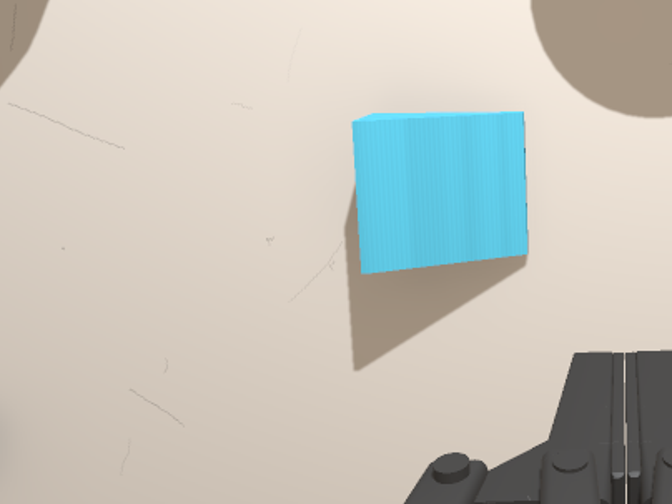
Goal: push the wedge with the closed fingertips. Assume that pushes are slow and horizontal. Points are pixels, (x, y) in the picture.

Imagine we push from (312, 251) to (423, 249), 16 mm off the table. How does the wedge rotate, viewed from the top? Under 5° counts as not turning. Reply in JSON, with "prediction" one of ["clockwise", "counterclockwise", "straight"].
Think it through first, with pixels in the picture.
In the picture, it goes mostly right.
The center of mass is at (427, 188). Projected to the push's height, it's at (421, 193).
The push's line passes below the center of mass.
Pushing right, below the center of mass, turns it counterclockwise.
Answer: {"prediction": "counterclockwise"}
